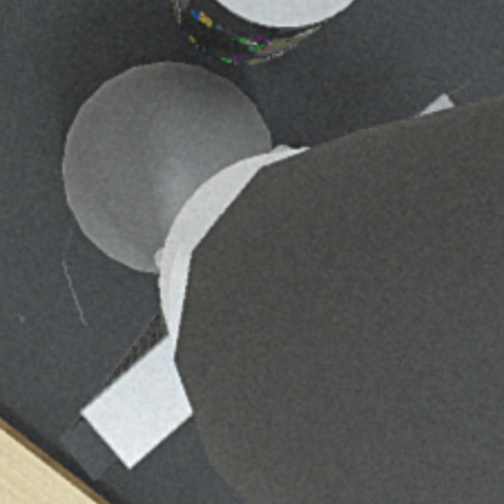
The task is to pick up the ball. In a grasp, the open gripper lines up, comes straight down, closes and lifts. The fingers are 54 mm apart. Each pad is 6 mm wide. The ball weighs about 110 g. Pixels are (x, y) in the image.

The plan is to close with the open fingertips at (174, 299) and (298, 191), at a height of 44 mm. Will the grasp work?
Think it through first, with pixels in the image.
Way in: clear.
The fingers overlap it by 8 mm from their tips.
They meet a corner or a slope.
That's too steep for friction to hold.
Answer: No
